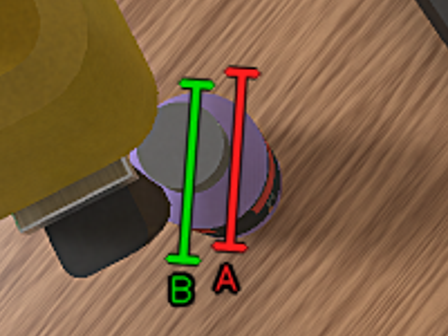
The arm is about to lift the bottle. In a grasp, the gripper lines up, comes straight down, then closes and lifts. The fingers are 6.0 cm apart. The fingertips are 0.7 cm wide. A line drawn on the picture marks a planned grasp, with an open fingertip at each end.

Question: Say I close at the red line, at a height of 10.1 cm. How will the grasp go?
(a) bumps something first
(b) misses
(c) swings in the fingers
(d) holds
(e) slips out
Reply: e
